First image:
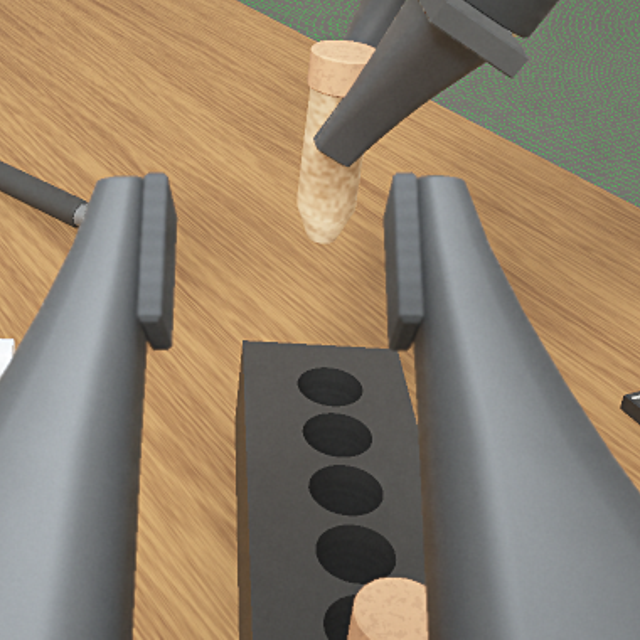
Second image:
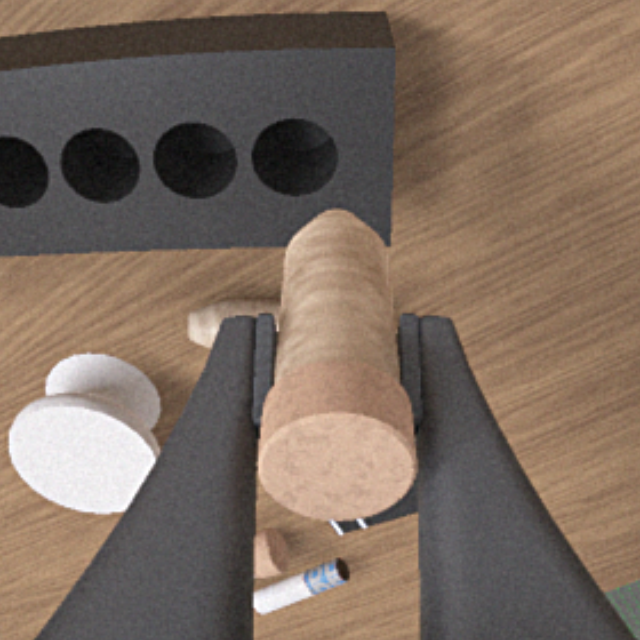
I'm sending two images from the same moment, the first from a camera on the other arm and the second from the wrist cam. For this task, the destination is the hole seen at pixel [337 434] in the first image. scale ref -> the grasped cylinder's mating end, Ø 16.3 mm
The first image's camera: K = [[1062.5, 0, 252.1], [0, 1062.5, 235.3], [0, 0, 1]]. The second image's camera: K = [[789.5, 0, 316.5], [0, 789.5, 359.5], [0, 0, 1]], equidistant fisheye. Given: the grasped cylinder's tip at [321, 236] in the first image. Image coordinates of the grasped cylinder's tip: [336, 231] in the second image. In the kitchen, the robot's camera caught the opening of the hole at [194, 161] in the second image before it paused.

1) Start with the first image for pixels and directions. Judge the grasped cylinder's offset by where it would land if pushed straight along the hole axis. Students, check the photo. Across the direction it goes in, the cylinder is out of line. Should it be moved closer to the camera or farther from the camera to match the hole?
Closer
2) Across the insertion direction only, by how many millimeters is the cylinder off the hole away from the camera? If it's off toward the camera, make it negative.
+29.9 mm
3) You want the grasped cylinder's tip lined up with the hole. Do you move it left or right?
right
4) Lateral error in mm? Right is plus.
-12.0 mm
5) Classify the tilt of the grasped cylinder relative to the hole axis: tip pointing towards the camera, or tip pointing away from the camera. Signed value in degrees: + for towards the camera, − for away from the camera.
0
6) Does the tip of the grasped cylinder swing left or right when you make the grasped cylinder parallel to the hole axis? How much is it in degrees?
0°
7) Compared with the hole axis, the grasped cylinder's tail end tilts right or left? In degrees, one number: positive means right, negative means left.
0
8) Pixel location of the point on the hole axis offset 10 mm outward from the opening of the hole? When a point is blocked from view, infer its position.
[342, 404]
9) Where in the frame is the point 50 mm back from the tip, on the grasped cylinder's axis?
[344, 65]
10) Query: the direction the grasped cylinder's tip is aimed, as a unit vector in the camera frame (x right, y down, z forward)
[-0.09, 0.88, 0.46]
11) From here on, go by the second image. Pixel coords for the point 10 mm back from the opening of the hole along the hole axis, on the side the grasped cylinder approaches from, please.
[187, 181]
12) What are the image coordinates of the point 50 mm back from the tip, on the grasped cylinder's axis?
[337, 449]
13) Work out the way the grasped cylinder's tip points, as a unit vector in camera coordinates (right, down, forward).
[0.02, -0.64, 0.77]
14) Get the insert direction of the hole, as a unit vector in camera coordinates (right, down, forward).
[0.02, -0.64, 0.77]
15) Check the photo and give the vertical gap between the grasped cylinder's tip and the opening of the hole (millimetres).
44.2 mm
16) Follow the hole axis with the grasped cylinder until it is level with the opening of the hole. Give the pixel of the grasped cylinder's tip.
[336, 128]
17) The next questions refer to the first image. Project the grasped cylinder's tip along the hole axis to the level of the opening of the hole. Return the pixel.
[304, 366]
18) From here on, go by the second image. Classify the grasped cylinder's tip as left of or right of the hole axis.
right
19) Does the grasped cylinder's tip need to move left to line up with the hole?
yes
